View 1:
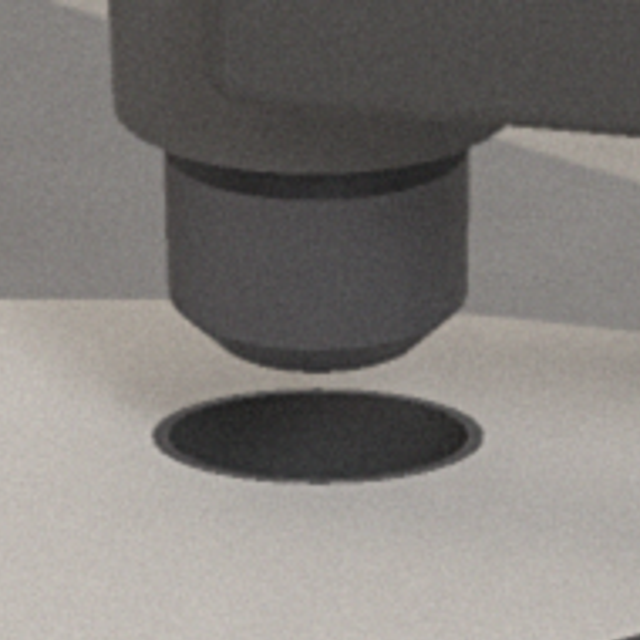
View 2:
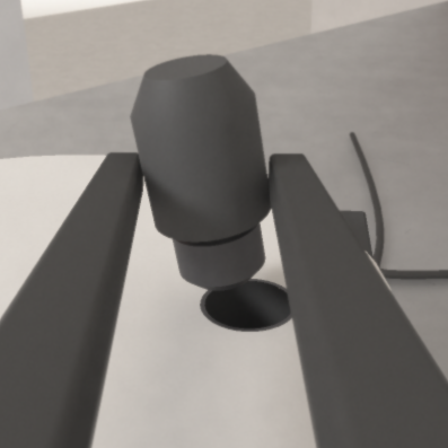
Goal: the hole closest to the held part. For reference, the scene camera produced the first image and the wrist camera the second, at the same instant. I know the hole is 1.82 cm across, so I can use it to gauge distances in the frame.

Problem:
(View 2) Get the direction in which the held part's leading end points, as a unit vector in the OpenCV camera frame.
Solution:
[0.17, 0.90, 0.41]

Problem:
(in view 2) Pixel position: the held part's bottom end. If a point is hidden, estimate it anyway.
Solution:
(224, 273)

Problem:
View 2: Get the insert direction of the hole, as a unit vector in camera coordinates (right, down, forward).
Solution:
[0.02, 0.92, 0.40]

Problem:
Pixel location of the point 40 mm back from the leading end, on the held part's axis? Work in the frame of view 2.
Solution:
(188, 81)

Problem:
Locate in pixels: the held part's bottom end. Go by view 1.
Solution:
(319, 330)

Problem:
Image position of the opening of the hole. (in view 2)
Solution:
(248, 303)

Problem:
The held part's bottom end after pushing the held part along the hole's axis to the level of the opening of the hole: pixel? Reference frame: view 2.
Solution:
(224, 306)

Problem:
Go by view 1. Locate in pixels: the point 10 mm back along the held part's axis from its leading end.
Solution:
(316, 167)

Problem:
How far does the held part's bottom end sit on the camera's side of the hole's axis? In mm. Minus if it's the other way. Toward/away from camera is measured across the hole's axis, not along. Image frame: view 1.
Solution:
5.1

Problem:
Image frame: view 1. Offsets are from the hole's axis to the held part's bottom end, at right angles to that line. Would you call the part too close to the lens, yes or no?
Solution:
Yes

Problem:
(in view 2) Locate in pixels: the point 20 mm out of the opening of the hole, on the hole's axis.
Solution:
(248, 215)

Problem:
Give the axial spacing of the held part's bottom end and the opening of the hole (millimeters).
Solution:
7.8 mm

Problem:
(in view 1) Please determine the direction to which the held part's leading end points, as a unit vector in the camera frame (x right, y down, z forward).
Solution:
[-0.01, 0.85, 0.53]

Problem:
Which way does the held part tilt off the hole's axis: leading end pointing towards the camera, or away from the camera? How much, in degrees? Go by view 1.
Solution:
Away, 9°

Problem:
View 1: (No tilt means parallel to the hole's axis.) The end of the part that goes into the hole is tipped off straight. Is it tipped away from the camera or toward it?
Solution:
away

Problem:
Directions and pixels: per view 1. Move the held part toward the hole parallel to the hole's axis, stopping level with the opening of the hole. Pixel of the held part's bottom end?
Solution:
(319, 459)

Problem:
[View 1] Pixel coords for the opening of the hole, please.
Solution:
(318, 434)

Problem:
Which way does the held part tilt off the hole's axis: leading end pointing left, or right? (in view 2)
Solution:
Right

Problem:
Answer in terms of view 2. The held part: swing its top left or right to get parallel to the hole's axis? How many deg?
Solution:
Right, 8°

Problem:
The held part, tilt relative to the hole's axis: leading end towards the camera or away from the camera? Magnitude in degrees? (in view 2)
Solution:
Away, 2°
